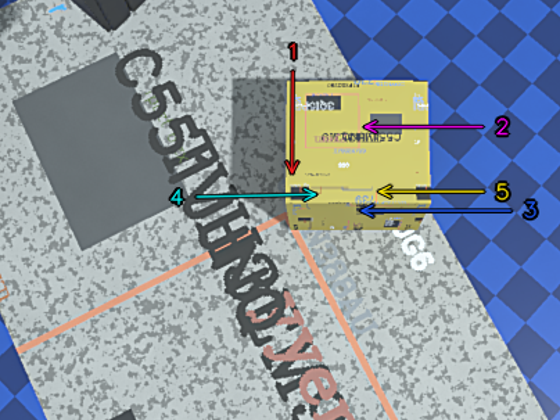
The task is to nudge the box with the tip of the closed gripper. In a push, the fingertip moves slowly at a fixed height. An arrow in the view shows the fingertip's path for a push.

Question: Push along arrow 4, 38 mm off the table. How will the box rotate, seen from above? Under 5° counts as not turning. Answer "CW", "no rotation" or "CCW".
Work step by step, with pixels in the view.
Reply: The push goes from (196, 196) to (315, 194).
In the view, it goes mostly right.
The center of mass is at (355, 159).
The push's line passes below the center of mass.
Pushing right, below the center of mass, turns it counterclockwise.
Answer: CCW
